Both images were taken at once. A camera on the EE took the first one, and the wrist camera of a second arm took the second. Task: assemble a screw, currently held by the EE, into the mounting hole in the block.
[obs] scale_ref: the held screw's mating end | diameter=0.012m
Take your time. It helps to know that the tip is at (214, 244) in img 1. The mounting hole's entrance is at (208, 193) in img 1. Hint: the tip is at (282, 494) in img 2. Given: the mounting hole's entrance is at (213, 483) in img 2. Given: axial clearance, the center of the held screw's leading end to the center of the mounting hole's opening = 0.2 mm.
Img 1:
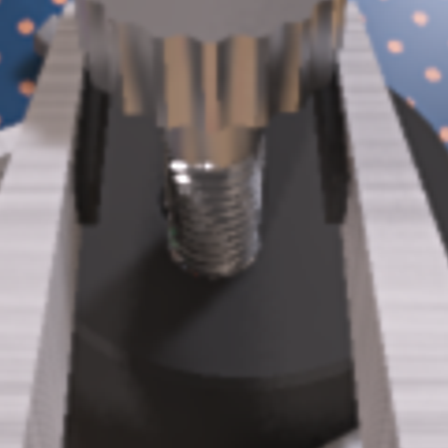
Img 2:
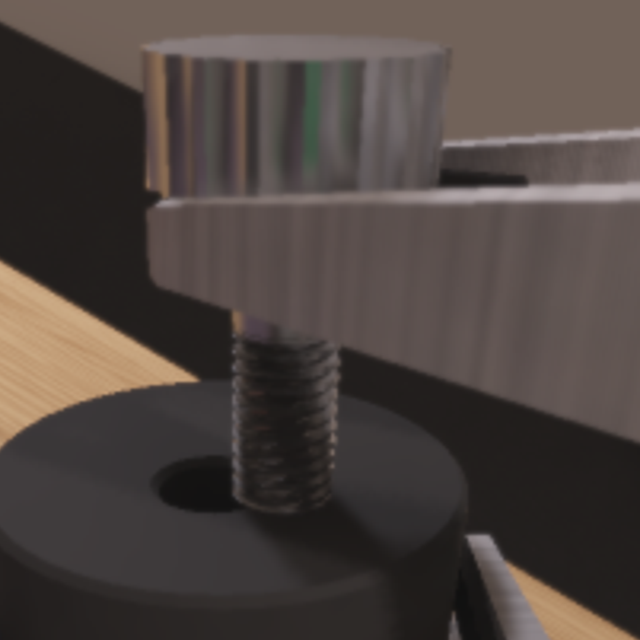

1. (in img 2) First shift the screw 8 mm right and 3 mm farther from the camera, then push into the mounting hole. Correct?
No. That move goes the wrong way. Move the screw 8 mm left and 3 mm farther from the camera. Then push it straight in.
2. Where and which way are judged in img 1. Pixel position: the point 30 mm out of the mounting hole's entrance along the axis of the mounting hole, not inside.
(206, 23)
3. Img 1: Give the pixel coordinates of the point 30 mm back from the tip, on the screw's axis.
(212, 73)
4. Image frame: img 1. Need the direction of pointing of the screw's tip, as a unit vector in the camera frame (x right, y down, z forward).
[-0.01, 0.77, 0.64]
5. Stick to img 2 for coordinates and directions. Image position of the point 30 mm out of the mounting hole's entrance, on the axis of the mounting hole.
(211, 228)
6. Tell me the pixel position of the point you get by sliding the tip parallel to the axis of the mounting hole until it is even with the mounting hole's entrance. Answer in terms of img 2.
(282, 495)
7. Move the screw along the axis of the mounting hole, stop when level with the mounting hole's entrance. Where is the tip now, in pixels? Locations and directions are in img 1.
(214, 245)
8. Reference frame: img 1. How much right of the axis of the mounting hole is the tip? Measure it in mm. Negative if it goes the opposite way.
1
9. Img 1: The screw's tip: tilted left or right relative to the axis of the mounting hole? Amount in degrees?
Right, 0.3 degrees
